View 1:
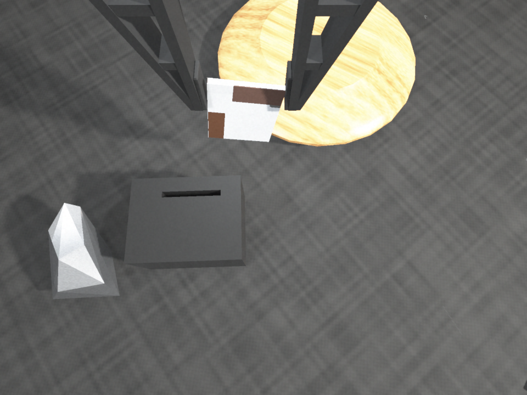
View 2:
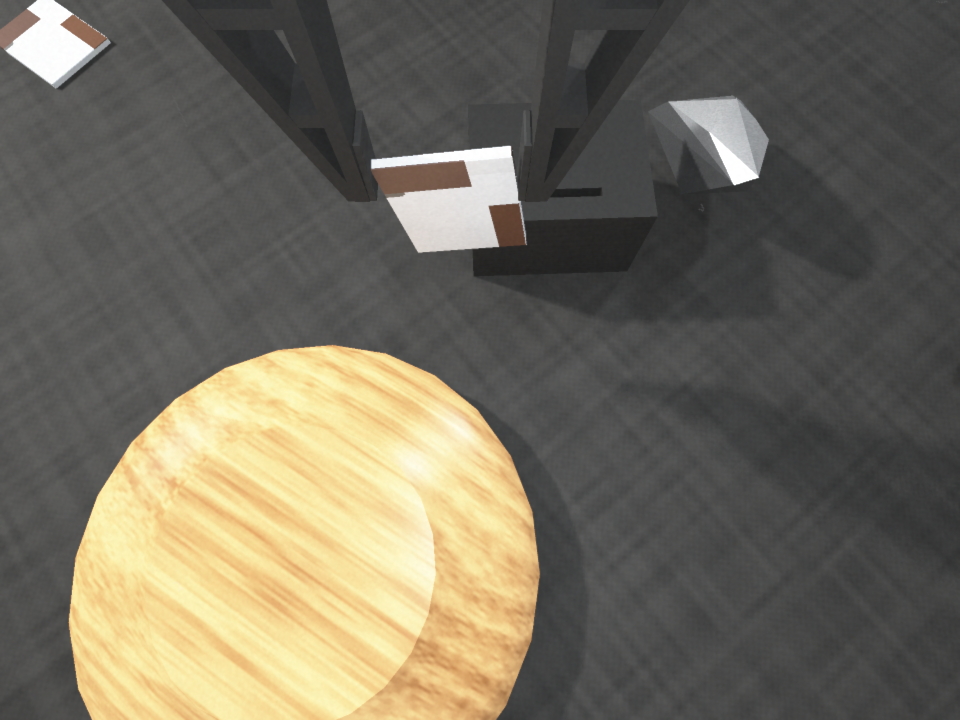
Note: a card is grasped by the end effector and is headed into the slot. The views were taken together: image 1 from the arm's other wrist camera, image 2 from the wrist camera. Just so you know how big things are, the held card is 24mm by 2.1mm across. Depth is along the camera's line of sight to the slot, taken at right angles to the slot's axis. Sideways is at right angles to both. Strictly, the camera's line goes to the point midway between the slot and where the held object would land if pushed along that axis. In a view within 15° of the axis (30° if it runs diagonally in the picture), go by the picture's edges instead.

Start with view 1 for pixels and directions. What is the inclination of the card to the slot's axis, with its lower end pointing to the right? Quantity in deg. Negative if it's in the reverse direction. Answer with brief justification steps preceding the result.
Lower end at (239, 137)
30 mm back along its center line: (246, 88)
If it were straight, that would be at (231, 90)
The difference has a component of 14.8 px to the right
At about 3.21 px/mm, that's 14.8 / 3.21 = 4.6 mm
Its tail end leans asin(4.6 / 30) = 9° that way, so its lower end points to the left
Answer: -9
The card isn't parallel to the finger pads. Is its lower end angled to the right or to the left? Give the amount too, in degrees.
left, 9°
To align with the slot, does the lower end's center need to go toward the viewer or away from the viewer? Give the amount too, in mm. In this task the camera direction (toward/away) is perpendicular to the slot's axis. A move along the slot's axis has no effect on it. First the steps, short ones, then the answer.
View 1: lower end at (239, 137), slot at (191, 193)
View 2: lower end at (471, 244), slot at (553, 193)
Let g be the gap along the axis, d the offset away from view 1's camera, and s the offset to the right in view 1
s ≈ 26.1 mm
In view 1 it looks 7.6 mm out along the axis: 0.37 g + 0.89 d - 0.25 s = 7.6
In view 2 it looks -13.9 mm out along the axis: 0.56 g - 0.68 d - 0.47 s = -13.9
Solving: g = 10.9 mm, d = 11.4 mm
Answer: toward, 11.4 mm
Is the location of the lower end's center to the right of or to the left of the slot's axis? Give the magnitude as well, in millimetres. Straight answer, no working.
right, 26.1 mm
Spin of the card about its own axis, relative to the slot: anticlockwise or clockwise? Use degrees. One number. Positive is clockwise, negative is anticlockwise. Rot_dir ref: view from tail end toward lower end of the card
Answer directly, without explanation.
2
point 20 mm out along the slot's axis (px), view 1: (178, 176)
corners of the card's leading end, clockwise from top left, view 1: (208, 132), (268, 137), (268, 142), (208, 137)
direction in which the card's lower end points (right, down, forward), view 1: [-0.15, 0.33, 0.93]
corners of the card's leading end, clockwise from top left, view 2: (418, 244), (526, 236), (526, 245), (418, 252)
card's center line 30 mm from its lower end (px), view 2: (442, 164)
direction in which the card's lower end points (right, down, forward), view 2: [0.15, 0.26, 0.95]
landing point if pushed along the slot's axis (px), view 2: (472, 266)
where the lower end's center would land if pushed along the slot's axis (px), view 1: (240, 149)
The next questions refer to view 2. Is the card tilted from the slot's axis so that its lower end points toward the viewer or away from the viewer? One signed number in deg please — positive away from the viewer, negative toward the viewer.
3
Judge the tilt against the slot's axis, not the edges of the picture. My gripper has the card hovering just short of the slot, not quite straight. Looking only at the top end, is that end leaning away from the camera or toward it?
Toward the camera.
